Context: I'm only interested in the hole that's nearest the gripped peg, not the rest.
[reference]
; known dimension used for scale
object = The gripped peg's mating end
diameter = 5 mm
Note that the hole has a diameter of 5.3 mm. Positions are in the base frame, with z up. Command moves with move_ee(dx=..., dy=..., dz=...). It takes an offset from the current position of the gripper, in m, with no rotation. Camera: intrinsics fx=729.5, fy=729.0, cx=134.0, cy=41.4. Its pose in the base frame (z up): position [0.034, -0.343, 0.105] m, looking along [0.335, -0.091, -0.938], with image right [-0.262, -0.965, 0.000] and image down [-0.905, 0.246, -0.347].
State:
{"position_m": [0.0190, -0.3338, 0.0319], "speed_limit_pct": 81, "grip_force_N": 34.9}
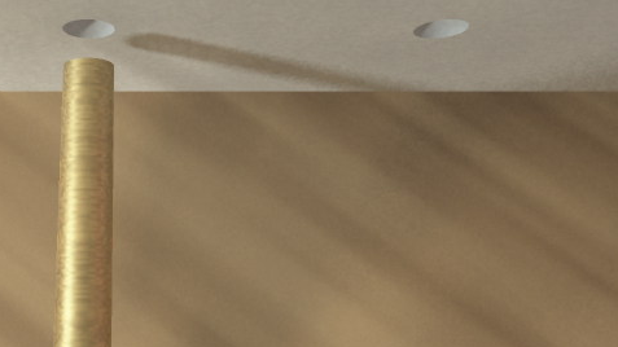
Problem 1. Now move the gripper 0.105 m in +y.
move_ee(dx=0.0000, dy=0.1050, dz=0.0000)

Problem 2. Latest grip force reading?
34.9 N

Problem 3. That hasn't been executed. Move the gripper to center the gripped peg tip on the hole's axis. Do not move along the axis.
move_ee(dx=0.0000, dy=0.0001, dz=0.0000)
